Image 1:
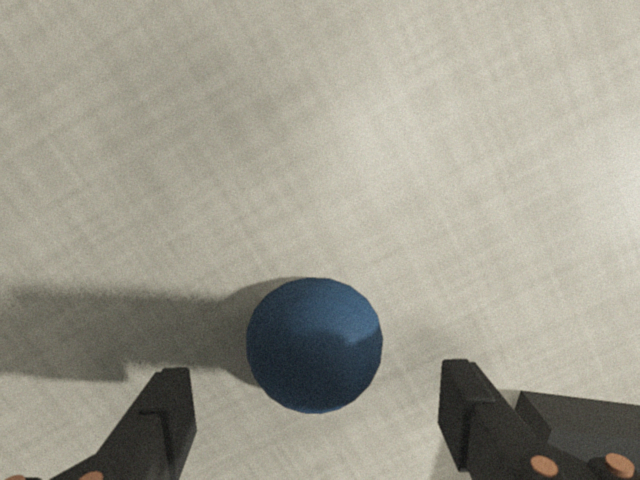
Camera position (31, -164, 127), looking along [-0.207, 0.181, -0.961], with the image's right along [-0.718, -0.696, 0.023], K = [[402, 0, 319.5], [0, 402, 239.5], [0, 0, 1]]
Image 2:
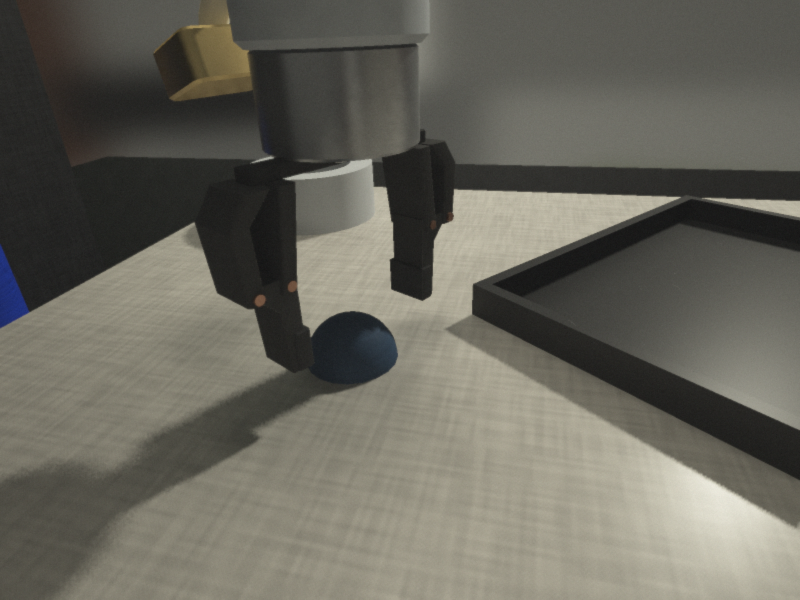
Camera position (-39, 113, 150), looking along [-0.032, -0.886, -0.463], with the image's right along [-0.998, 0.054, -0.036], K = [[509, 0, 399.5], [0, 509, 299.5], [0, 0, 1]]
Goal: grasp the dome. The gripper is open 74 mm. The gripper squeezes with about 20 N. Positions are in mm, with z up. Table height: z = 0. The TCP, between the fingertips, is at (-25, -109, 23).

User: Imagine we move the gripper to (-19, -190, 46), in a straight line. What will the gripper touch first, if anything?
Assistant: Nothing
